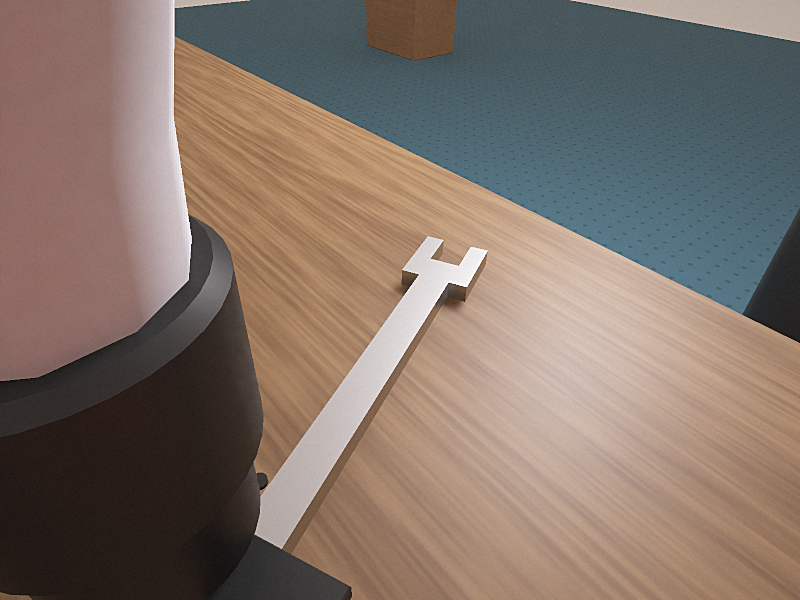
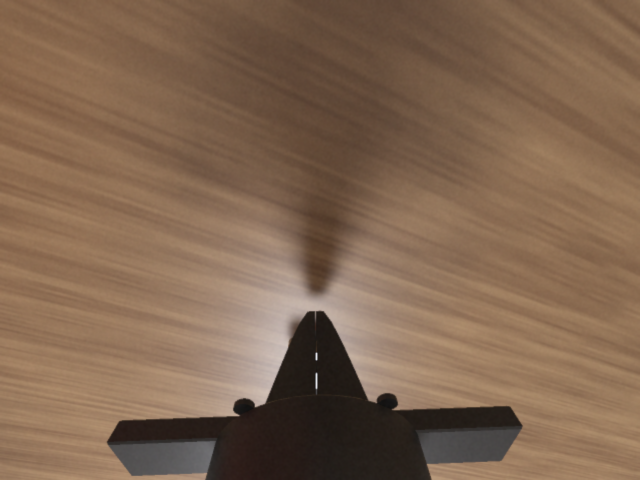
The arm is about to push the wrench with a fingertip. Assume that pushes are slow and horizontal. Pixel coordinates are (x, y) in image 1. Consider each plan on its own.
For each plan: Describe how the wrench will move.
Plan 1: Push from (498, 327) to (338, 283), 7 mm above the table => It slides, and turns counterclockwise by about 30° (seen from above).
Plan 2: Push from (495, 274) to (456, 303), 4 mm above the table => It slides along with almost no turn.
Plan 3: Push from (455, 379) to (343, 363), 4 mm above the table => It slides, and turns clockwise by about 15° (seen from above).
